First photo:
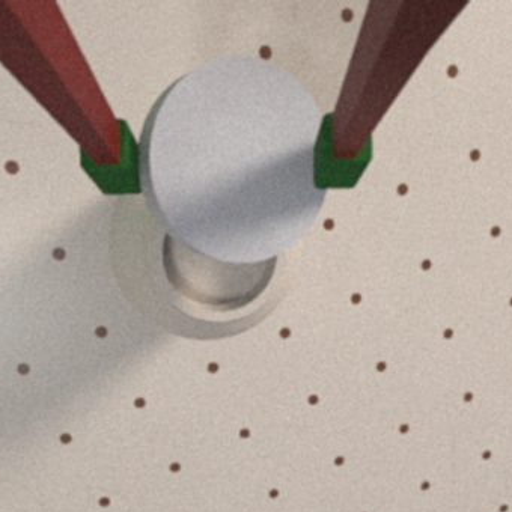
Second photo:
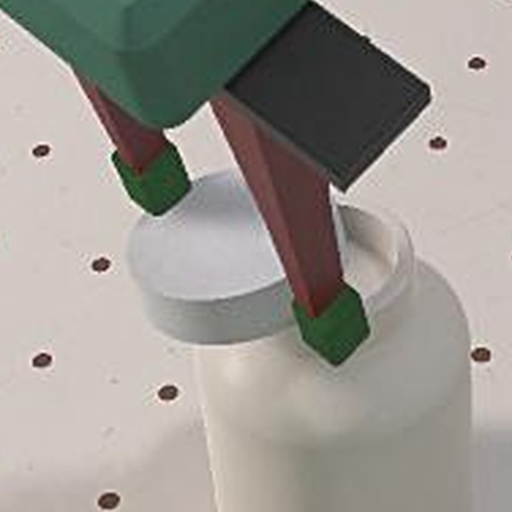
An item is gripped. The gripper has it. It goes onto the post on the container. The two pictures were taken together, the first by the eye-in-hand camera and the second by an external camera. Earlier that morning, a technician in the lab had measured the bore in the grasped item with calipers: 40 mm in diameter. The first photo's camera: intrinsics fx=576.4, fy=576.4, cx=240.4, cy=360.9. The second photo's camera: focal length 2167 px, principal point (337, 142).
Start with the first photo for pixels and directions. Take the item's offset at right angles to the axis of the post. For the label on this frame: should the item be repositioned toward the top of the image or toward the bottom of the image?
Bottom
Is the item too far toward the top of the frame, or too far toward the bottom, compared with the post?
Too far toward the top
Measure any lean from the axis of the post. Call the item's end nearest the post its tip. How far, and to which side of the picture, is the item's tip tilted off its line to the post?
12° to the left
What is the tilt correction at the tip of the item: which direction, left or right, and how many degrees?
Right, 12°
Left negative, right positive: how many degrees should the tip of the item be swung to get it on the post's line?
12°
